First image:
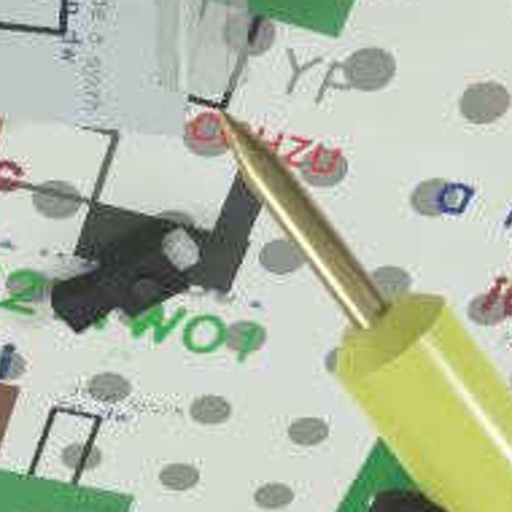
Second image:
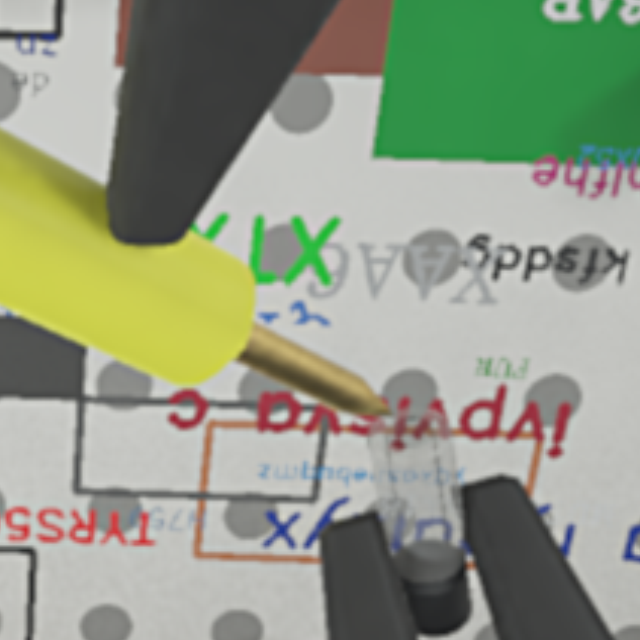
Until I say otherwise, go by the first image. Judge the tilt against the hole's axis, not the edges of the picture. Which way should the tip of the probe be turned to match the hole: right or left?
Right
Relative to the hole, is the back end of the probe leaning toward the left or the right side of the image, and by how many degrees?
Toward the right side, 36 degrees
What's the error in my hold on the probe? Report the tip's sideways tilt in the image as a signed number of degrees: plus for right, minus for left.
-36°
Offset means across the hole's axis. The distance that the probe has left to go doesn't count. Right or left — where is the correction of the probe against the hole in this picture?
Left
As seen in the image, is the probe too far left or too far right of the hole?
Too far right
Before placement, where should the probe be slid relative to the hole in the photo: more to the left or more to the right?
It should be slid more to the left.
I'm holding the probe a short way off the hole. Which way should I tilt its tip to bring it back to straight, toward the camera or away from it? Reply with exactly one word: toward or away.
toward
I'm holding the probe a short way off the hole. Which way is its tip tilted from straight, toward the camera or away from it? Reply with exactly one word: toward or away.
away
